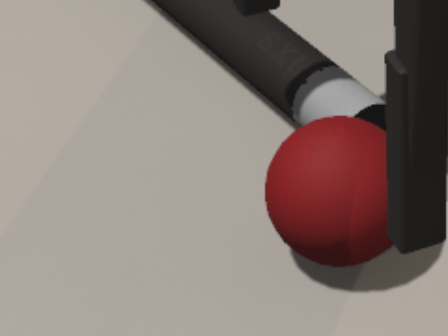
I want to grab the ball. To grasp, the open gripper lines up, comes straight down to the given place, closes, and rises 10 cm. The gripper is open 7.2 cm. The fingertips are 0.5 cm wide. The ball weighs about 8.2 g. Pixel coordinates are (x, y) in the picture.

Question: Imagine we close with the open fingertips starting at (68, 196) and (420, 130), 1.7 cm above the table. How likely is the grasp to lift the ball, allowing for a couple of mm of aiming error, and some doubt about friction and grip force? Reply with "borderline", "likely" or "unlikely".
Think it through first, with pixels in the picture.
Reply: Way in: clear.
The fingers overlap it by 1.0 cm from their tips.
They only catch its edge, so the first finger pushes it aside.
Answer: unlikely
